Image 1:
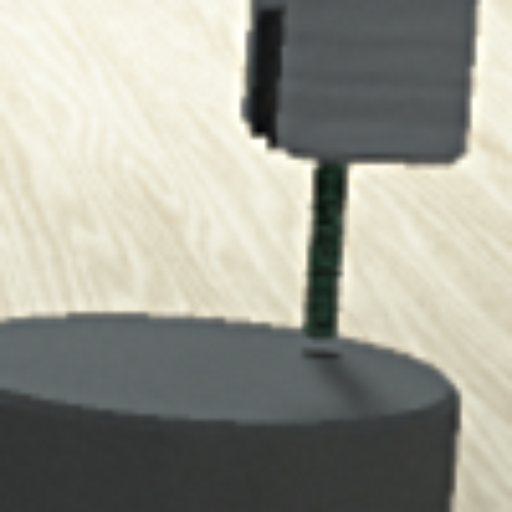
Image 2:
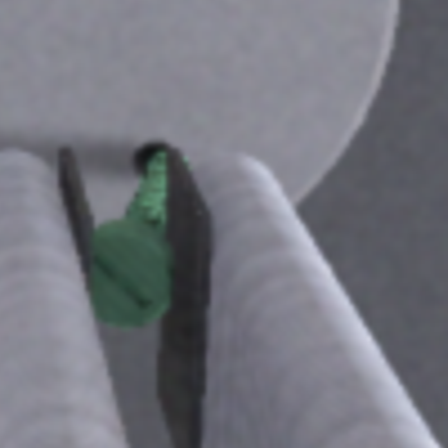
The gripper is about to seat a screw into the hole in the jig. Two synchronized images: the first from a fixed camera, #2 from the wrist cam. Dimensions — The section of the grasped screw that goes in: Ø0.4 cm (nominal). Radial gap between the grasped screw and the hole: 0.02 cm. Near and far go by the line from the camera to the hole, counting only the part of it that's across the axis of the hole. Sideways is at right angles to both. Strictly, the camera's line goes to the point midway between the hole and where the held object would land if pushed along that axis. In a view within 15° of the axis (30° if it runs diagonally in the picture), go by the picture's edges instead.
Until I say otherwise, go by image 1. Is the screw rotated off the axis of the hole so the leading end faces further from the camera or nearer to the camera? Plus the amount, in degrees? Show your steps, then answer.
If it were straight, the screw would be seen about 79° from end-on
It's seen about 62° from end-on
Its rear end leans 79 - 62 = 17° nearer to the camera, so its leading end points further from the camera
Answer: 17 deg further
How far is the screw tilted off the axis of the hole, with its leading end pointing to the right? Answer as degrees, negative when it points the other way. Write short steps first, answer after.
Leading end at [319, 332]
10 mm back along its center line: [325, 250]
If it were straight, that would be at [326, 241]
The difference has a component of 0.4 px to the left
At about 9.29 px/mm, that's 0.4 / 9.29 = 0.0 mm
Its rear end leans asin(0.0 / 10) = 0° that way
Answer: 0
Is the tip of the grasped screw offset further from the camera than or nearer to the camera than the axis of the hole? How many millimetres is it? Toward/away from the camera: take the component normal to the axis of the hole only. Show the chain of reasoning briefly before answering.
Image 1: leading end at [319, 332], hole at [320, 354]
Image 2: leading end at [171, 171], hole at [155, 163]
Let g be the gap along the axis, d the offset away from image 1's camera, and s the offset to the right in image 1
s ≈ -0.3 mm
In image 1 it looks 2.4 mm out along the axis: 0.98 g + 0.19 d = 2.4
In image 2 it looks 0.9 mm across the axis (right is positive): 0.78 d - 0.63 s = 0.9
Solving: g = 2.3 mm, d = 0.9 mm
Answer: 0.9 mm further
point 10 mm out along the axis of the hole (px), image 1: [327, 263]
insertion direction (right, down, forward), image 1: [-0.07, 0.99, 0.12]
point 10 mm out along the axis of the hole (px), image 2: [174, 205]
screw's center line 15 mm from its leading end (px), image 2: [148, 221]
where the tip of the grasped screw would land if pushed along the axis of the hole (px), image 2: [167, 162]
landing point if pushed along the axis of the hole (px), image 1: [318, 352]
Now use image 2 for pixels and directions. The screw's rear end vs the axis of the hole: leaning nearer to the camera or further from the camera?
nearer
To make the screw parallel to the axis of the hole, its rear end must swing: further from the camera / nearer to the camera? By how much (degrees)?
11 deg further
